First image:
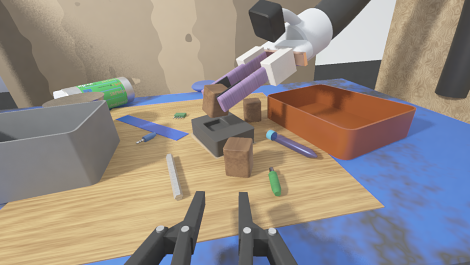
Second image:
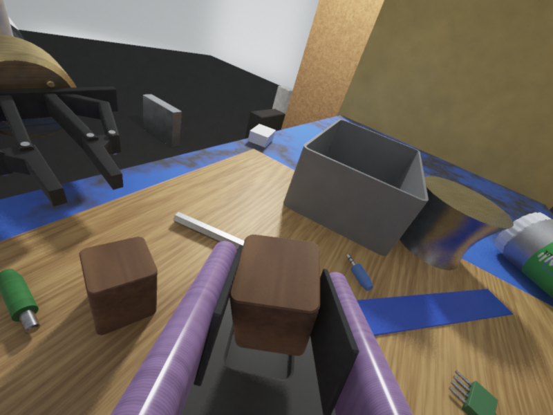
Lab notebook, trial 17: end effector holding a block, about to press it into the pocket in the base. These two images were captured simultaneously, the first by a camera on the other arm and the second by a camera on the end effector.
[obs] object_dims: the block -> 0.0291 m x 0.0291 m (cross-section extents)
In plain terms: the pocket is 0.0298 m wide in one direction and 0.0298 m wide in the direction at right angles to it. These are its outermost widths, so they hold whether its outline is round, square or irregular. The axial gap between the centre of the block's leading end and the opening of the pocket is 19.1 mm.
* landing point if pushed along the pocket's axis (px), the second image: (266, 338)
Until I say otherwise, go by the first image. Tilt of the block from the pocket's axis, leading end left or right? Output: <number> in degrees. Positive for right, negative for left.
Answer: -10
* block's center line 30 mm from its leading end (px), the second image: (277, 277)
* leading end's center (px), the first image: (215, 112)
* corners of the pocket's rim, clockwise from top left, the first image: (203, 123), (220, 118), (230, 125), (212, 131)
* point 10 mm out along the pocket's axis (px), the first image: (216, 118)
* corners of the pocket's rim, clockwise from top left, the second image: (239, 305), (294, 317), (291, 380), (223, 365)
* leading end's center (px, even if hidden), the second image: (273, 316)
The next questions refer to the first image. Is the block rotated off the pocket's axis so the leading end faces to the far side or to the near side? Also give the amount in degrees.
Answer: far side, 3°
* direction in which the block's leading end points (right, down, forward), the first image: [-0.15, 0.83, 0.53]
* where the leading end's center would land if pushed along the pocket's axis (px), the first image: (215, 124)
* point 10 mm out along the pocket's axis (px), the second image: (266, 327)
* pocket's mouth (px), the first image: (216, 124)
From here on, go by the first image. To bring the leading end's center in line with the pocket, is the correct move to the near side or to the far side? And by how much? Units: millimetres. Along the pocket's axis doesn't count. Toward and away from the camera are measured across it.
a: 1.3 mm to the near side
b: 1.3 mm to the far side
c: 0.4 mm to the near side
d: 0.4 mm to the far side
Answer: a
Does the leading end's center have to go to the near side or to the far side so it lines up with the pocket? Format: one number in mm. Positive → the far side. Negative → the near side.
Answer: -1.3
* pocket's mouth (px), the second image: (262, 339)
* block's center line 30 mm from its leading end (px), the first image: (217, 92)
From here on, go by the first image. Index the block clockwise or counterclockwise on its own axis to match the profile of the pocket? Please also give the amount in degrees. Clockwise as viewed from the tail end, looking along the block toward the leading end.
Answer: 0°
